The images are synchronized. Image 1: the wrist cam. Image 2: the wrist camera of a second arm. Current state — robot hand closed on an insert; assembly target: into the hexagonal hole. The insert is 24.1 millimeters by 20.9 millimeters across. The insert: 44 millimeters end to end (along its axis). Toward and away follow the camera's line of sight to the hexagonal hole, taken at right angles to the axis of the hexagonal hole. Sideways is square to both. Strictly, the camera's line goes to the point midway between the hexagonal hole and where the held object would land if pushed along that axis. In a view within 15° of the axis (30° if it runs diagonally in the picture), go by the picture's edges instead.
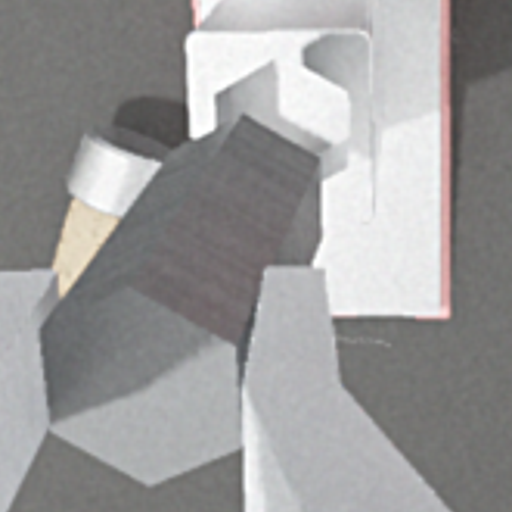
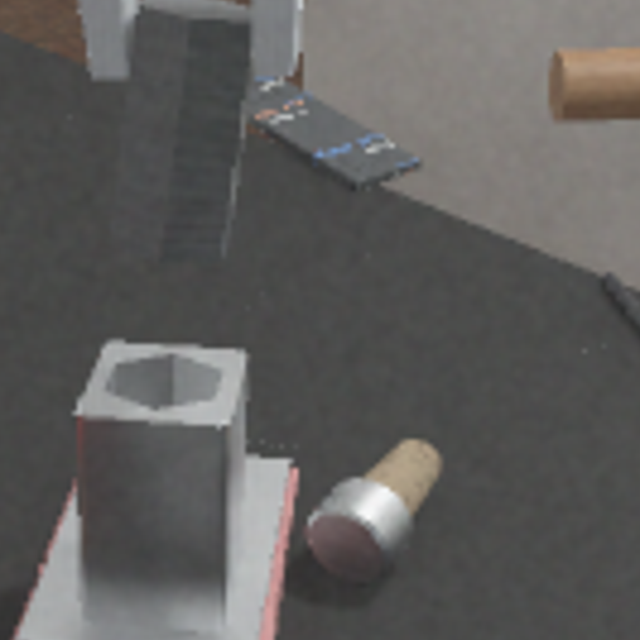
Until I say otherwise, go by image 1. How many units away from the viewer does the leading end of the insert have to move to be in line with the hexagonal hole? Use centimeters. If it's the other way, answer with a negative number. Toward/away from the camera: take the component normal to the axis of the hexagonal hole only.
0.0

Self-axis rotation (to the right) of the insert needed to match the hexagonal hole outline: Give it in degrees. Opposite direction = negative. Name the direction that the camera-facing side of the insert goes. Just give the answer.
-0.5

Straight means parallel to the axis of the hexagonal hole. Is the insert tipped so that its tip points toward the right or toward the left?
Its tip points toward the right.

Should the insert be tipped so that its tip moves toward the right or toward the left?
Its tip should move toward the left.

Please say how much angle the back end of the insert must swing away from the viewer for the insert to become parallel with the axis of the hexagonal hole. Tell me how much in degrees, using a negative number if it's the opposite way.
-7.3

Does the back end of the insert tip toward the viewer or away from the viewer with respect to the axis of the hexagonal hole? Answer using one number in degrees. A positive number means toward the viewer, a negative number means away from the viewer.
-7.3

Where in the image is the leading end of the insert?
(247, 194)

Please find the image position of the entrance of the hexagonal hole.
(281, 130)

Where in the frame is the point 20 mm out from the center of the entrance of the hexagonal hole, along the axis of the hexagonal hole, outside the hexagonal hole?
(265, 174)

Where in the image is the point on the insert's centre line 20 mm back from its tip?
(206, 269)

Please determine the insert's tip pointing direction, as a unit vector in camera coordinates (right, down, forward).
[0.15, -0.35, 0.93]

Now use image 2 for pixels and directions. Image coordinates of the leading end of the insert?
(169, 243)

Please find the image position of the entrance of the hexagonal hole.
(164, 380)

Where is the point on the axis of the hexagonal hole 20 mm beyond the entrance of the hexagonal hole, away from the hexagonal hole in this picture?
(164, 287)

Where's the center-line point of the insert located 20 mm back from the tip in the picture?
(183, 139)

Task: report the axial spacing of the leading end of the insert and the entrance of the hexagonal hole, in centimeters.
2.9

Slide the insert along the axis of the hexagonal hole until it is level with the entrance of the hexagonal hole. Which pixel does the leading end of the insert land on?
(169, 382)

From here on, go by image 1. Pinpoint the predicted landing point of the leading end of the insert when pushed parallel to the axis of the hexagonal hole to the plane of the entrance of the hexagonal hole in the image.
(274, 126)

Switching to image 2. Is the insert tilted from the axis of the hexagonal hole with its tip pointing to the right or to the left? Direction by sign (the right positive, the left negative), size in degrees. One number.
-7.1

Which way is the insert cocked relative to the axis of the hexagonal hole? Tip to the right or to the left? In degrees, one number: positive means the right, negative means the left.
-7.1
